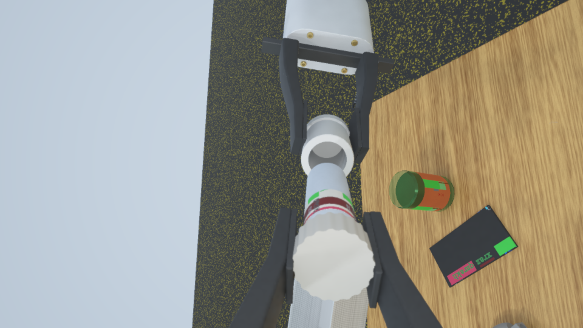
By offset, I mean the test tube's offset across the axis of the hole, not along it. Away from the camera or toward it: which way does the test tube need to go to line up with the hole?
toward
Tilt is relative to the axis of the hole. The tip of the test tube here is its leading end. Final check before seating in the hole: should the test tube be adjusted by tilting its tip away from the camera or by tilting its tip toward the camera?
It should be adjusted by tilting its tip 3° toward the camera.
